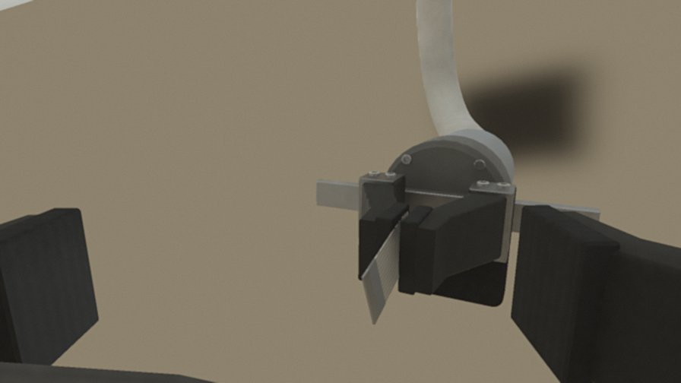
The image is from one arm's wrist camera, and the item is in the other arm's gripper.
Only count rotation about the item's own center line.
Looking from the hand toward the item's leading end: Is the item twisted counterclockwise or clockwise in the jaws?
Clockwise
